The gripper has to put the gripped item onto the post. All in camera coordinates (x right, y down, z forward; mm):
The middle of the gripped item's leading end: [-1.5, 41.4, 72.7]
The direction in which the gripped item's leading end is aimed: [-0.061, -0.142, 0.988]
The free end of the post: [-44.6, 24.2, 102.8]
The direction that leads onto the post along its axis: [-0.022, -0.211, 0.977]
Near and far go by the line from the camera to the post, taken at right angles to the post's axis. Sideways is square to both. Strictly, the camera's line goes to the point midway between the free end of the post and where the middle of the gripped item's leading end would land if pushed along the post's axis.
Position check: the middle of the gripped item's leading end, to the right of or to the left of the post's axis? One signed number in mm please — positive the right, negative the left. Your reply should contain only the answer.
43.1
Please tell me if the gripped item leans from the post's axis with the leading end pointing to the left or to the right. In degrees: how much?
0.5° left
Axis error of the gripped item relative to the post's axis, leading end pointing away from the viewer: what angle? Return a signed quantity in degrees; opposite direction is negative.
4.6
